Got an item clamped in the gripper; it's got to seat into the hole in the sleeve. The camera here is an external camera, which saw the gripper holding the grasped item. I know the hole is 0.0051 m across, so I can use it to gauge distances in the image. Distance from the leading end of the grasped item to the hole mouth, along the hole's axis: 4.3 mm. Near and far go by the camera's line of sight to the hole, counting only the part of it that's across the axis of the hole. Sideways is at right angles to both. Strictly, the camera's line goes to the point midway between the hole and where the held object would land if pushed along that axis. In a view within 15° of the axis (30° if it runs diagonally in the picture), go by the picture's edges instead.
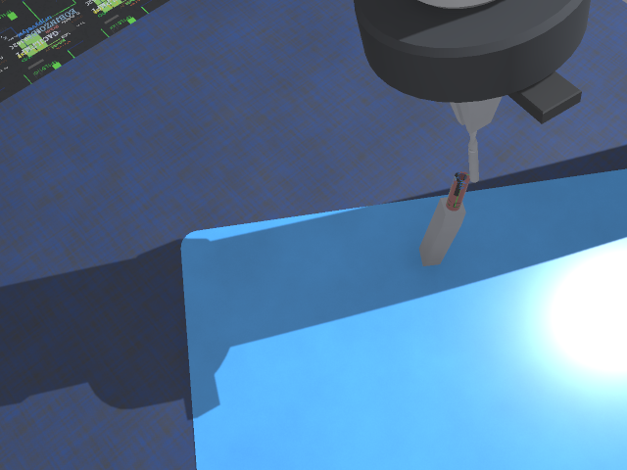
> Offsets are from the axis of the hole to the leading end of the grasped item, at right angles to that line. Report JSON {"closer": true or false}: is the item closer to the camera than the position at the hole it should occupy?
{"closer": true}
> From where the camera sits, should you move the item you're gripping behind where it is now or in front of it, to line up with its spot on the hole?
Behind
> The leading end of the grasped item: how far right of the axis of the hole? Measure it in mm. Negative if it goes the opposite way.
7
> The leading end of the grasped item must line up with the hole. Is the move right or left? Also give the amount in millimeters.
7 mm left
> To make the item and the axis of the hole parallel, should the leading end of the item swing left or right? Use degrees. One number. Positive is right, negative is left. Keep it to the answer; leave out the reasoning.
-13
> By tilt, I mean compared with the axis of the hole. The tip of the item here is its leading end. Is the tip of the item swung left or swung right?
It's swung right.
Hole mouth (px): (462, 176)
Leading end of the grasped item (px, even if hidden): (474, 179)
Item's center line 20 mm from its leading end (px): (473, 155)
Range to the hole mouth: 32.4 cm
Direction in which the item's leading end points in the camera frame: [0.26, 0.53, 0.81]
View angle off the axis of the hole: 40 degrees
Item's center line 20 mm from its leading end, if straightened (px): (483, 155)
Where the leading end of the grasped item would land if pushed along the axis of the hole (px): (472, 184)
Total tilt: 14 degrees
